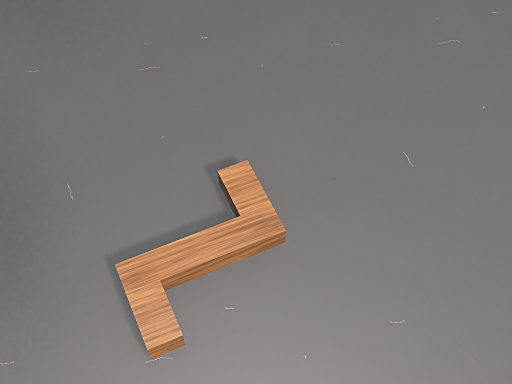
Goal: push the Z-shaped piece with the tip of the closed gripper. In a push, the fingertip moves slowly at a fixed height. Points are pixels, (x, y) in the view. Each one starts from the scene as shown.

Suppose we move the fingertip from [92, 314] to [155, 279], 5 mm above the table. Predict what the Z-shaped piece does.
It slides along with almost no turn.

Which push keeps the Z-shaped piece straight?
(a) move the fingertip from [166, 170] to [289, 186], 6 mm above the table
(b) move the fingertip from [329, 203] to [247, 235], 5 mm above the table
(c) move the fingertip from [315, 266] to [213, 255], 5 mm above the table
(b)

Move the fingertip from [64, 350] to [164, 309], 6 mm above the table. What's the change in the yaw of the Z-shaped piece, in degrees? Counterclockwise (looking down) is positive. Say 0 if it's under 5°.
11

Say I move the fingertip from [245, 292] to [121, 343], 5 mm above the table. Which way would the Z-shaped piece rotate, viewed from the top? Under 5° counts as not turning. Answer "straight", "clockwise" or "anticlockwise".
clockwise

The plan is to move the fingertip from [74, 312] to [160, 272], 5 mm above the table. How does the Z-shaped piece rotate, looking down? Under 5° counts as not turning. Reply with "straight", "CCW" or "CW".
straight
